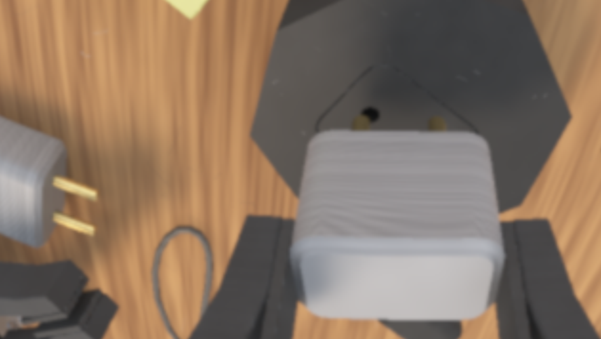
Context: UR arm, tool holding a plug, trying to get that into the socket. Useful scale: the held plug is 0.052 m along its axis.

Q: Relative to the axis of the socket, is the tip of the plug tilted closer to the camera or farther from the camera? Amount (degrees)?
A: 4.4° closer

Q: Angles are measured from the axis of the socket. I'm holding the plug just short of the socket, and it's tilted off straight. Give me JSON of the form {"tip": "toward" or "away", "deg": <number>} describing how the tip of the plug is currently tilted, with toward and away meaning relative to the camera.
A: {"tip": "toward", "deg": 4.4}

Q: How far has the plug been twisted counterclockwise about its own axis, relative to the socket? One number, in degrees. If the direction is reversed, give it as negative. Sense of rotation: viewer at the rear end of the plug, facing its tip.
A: +40.5

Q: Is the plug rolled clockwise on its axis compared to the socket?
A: No

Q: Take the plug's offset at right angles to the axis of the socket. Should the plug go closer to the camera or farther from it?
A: Farther

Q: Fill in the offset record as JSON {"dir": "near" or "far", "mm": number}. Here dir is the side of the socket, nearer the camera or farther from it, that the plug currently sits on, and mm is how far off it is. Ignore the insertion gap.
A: {"dir": "near", "mm": 8.7}

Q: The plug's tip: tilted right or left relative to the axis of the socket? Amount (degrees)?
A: 0.4° right
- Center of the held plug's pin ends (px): (398, 121)
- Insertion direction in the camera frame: [0.00, -0.48, 0.88]

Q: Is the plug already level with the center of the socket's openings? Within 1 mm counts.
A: No
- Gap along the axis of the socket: 0.0065 m
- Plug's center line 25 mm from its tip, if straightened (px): (398, 185)
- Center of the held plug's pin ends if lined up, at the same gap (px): (397, 148)
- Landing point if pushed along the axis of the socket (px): (398, 107)
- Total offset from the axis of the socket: 0.0087 m
